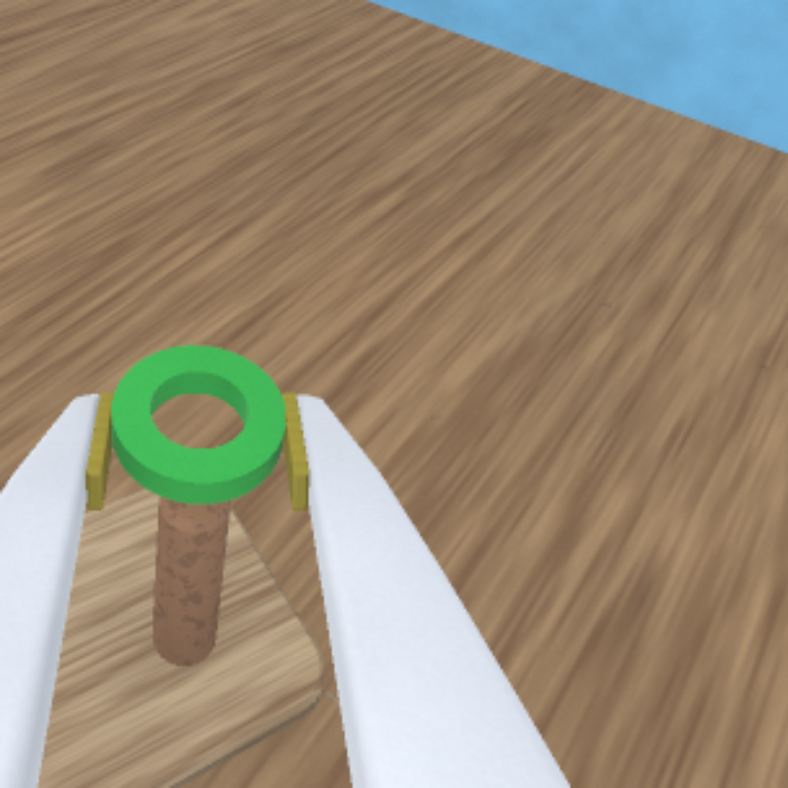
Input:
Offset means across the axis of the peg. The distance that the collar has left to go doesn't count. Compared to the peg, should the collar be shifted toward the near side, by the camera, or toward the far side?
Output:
Toward the near side, 3.5 mm.
